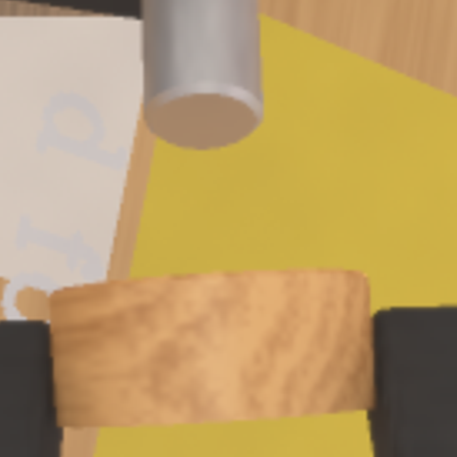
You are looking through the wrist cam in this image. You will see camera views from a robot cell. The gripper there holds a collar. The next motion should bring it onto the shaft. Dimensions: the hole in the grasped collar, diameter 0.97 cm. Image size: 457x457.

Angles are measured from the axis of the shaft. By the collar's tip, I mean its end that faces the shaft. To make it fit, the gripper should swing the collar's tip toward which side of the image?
Right
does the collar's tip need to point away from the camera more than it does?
yes
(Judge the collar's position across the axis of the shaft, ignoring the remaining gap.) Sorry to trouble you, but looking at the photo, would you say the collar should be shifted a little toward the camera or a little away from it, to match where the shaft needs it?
away
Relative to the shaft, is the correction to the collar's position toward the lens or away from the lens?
Away from the lens
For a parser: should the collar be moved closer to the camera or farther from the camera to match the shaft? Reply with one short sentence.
It should be moved farther from the camera.
